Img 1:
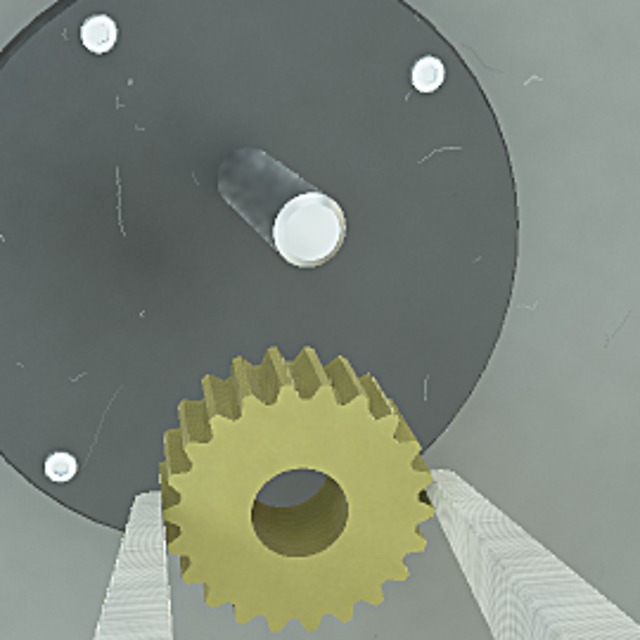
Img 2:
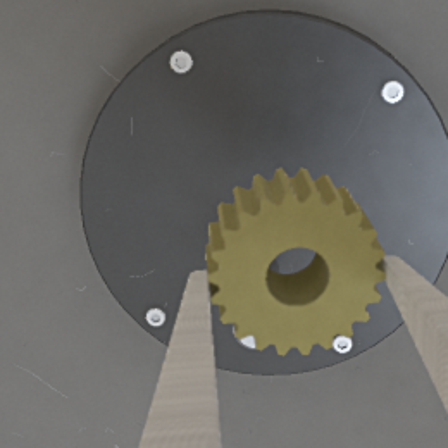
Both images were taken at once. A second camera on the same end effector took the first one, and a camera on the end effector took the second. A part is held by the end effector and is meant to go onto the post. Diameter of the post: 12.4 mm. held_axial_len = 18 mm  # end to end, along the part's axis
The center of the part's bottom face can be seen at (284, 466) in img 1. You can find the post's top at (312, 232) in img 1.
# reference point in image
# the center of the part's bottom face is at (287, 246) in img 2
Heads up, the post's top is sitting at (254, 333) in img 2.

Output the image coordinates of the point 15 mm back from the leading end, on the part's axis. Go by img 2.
(295, 271)

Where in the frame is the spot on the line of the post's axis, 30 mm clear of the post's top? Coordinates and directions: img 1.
(368, 279)

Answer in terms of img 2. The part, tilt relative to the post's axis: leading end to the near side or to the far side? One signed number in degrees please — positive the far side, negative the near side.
-1

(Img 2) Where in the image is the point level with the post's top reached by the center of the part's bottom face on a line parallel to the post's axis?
(287, 221)

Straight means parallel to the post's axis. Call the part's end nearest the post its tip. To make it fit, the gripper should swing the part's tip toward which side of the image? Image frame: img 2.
Right

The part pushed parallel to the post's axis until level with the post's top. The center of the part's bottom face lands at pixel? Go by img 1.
(257, 424)

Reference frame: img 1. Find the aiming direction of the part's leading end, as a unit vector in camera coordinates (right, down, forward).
[-0.07, -0.39, 0.92]

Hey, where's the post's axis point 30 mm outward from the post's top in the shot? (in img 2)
(249, 387)

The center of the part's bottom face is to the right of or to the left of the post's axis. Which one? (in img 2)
right

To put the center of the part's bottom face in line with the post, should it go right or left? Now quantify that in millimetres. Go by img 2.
left, 7.3 mm

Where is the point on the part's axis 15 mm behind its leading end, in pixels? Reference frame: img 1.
(296, 504)

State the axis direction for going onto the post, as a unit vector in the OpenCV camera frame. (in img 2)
[0.06, -0.37, 0.93]

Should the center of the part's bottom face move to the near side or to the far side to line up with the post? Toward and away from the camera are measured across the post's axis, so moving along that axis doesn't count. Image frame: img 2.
far side

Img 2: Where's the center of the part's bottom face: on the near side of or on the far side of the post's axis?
near side

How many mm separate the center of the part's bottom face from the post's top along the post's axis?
18.9 mm

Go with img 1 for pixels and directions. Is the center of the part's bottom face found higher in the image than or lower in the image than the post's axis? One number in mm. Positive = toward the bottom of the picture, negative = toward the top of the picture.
33.6

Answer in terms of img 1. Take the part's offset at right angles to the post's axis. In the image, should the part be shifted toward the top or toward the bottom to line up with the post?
Toward the top
